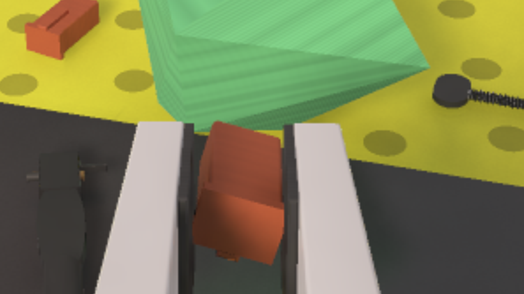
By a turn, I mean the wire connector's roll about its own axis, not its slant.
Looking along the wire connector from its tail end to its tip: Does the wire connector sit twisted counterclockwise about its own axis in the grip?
no
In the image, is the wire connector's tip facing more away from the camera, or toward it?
away
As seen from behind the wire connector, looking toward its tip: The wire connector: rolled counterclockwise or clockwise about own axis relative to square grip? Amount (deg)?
16° clockwise
